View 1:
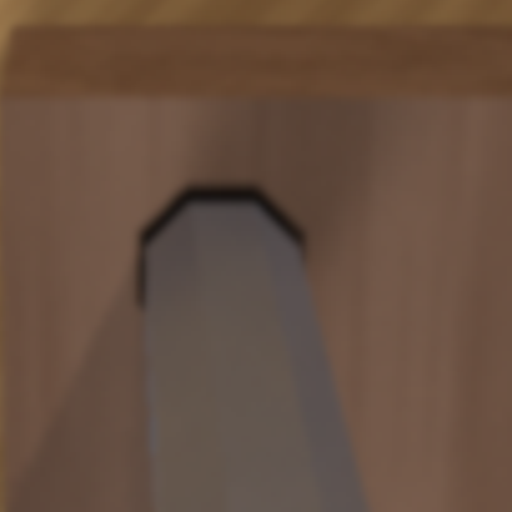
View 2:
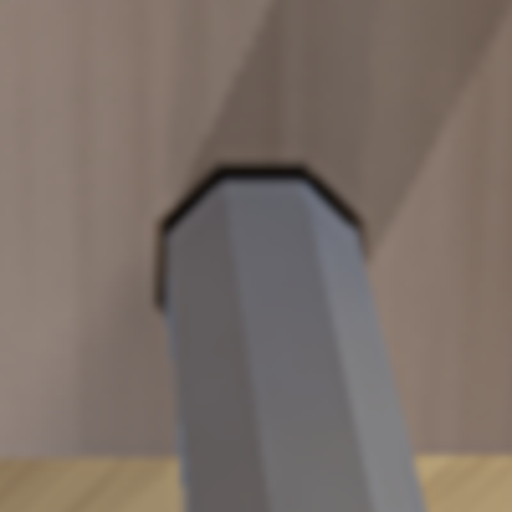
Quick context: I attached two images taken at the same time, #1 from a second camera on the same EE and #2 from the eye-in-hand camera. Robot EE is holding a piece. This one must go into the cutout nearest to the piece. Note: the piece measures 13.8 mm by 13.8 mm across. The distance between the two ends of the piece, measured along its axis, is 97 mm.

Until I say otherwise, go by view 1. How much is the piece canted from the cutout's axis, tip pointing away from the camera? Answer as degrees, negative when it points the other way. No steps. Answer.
0
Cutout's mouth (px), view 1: (220, 267)
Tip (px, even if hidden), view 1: (220, 275)
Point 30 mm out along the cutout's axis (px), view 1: (235, 367)
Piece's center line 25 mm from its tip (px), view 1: (233, 358)
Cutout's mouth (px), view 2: (259, 263)
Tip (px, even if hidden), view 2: (260, 268)
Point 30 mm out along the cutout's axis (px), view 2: (284, 416)
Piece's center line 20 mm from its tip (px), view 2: (276, 366)
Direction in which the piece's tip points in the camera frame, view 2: [-0.02, -0.46, 0.89]
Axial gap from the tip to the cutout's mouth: 1.8 mm
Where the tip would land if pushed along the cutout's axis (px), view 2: (259, 260)
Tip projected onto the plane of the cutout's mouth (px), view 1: (219, 269)
